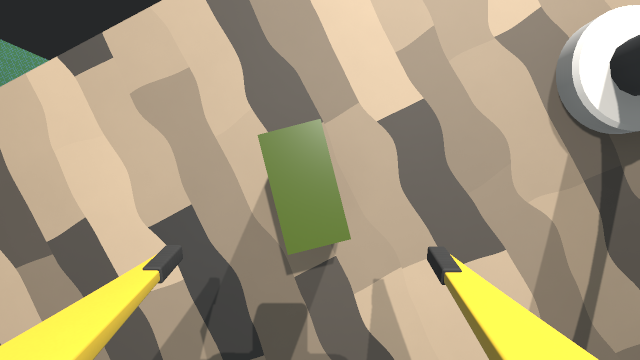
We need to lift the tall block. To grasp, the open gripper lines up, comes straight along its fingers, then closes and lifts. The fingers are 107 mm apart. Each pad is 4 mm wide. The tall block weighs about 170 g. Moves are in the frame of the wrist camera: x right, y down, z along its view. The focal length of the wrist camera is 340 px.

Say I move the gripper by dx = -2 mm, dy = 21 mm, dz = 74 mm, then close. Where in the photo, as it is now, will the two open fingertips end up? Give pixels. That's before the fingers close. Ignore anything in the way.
(225, 260) and (388, 261)

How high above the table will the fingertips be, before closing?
41 mm

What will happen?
The fingers miss it, and close on air.
